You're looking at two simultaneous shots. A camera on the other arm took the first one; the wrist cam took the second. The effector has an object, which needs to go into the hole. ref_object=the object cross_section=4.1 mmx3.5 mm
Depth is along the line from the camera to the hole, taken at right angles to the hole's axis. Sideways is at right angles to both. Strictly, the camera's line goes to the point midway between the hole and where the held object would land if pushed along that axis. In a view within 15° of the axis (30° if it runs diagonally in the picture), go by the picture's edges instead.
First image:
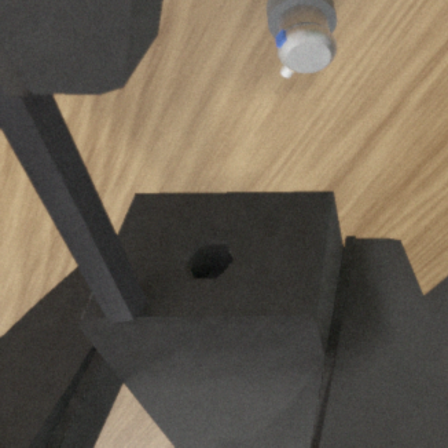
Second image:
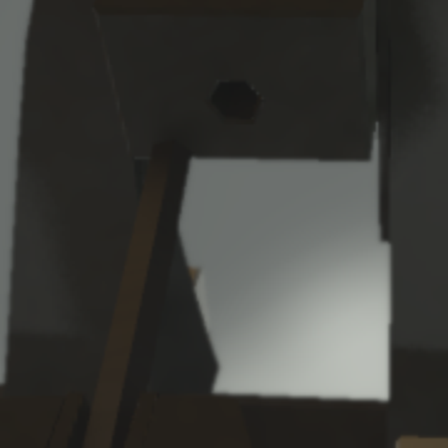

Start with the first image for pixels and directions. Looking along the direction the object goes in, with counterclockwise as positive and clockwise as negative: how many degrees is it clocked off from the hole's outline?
11°
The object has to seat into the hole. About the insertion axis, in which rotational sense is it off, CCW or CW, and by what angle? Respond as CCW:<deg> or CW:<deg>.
CCW:11
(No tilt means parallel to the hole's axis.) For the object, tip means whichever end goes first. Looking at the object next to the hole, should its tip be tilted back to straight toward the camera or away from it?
Its tip should be tilted back toward the camera.
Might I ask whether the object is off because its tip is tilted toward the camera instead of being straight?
No
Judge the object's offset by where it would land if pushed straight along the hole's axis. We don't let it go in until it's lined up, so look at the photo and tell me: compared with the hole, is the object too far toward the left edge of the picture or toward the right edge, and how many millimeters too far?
Toward the left edge, 8.5 mm
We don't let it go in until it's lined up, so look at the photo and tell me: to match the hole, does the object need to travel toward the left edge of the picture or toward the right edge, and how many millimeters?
Toward the right edge, 8.5 mm
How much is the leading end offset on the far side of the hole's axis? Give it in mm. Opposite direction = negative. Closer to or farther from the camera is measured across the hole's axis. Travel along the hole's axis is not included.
-0.5
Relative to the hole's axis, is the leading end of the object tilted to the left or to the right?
Left
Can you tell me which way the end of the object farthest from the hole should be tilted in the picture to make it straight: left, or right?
Left
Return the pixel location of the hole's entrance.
(209, 259)
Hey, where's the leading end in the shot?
(125, 306)
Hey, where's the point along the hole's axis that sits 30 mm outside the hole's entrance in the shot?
(102, 13)
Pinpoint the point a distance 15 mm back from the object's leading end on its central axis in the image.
(75, 207)
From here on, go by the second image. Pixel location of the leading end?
(171, 154)
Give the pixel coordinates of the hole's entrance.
(235, 102)
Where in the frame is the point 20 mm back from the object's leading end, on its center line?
(137, 315)
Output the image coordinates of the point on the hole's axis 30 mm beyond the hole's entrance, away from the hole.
(160, 362)
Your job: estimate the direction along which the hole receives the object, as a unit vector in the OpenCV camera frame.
[0.05, -0.67, 0.74]
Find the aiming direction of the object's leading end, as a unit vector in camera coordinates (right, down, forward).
[-0.03, -0.67, 0.74]
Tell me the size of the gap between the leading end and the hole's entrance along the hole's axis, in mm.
0.6
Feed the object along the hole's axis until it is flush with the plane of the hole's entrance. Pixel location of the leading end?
(173, 150)
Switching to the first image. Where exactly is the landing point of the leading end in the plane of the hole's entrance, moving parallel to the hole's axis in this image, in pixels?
(127, 309)
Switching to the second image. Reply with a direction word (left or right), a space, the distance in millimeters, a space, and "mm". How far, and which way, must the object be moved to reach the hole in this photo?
right 4.0 mm
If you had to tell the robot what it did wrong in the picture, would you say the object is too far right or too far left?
I'd say it's too far left.
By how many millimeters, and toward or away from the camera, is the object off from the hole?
7.6 mm away from the camera.
